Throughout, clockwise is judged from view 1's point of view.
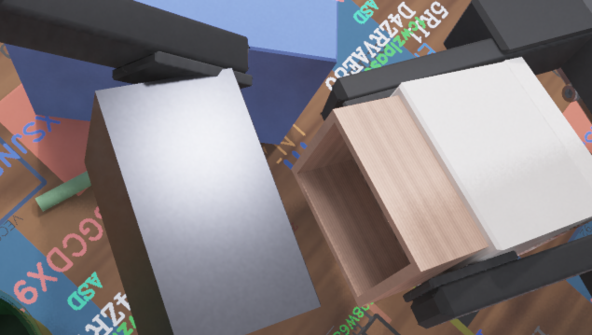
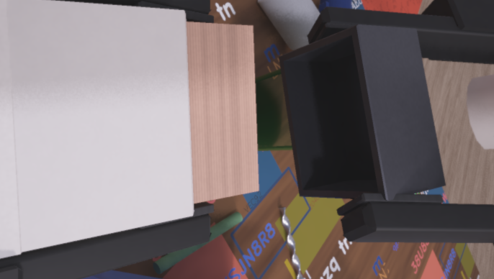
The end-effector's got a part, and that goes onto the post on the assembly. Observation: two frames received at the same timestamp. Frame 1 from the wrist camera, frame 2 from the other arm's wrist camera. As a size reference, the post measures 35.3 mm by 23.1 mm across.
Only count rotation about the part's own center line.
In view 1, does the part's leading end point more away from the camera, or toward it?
Away
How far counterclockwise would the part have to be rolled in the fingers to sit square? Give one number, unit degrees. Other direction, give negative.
-17.1
